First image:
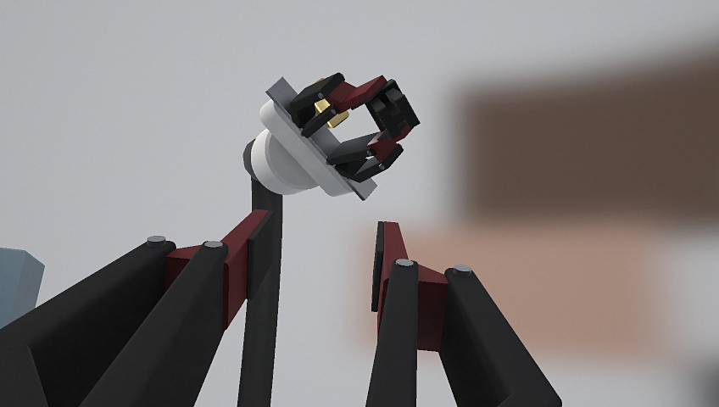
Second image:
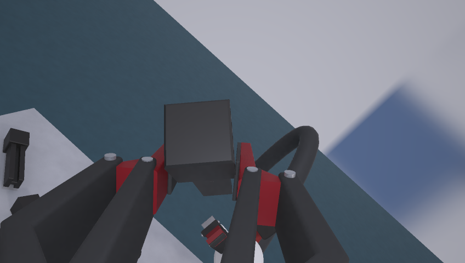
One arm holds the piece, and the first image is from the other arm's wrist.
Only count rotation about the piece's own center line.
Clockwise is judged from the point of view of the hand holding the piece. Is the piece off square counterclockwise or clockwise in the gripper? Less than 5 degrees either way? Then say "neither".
Counterclockwise

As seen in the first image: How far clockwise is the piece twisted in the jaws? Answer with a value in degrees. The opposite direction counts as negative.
9.6

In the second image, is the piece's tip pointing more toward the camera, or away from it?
Away

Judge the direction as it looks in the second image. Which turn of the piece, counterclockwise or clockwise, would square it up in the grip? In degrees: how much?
9.6 degrees clockwise
